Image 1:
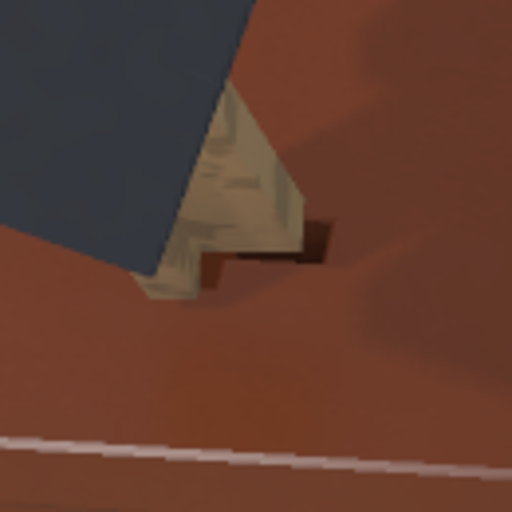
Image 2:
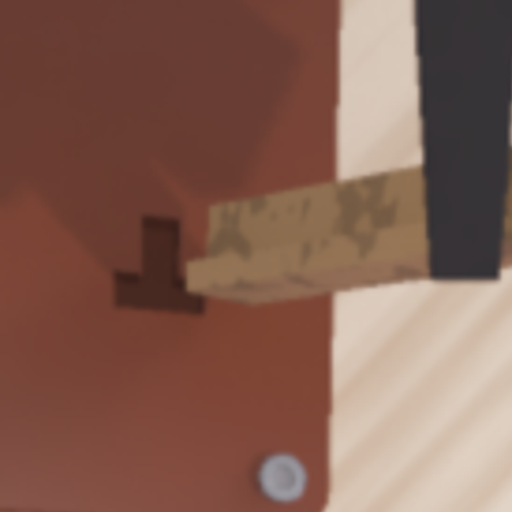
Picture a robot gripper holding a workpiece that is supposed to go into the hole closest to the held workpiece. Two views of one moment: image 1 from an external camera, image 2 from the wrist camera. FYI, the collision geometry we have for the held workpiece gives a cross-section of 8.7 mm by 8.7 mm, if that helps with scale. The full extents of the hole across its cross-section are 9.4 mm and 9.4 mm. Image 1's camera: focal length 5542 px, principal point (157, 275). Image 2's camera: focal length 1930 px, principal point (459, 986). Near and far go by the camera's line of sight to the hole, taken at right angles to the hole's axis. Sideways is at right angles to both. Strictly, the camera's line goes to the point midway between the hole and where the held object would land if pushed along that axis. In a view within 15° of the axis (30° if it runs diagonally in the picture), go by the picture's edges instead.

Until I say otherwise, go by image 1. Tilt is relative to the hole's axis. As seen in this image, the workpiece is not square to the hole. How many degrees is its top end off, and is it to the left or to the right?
10 degrees, to the left

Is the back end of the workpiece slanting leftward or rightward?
It slants leftward.

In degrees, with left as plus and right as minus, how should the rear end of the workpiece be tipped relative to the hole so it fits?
-10°

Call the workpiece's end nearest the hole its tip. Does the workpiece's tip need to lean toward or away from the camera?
It needs to lean toward the camera.

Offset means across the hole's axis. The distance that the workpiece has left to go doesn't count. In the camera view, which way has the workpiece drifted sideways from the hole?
To the left

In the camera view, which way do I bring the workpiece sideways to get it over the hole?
To the right

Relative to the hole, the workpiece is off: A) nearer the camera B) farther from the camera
A

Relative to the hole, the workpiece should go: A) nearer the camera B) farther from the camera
B
